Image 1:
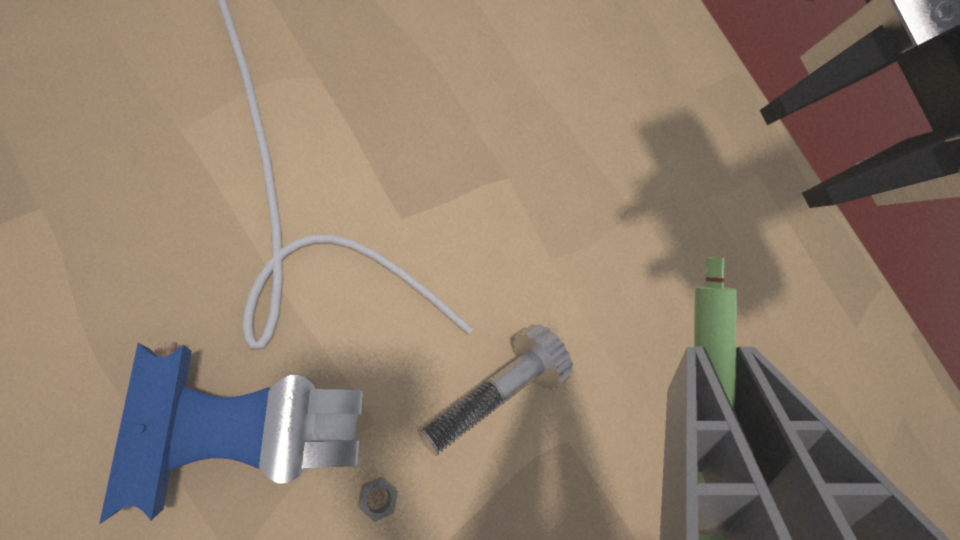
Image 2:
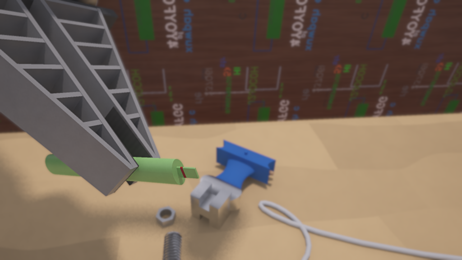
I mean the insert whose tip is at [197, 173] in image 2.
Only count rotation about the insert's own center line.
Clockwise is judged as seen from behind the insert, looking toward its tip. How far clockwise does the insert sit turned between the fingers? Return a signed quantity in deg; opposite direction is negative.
+24
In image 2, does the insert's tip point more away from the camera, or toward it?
toward
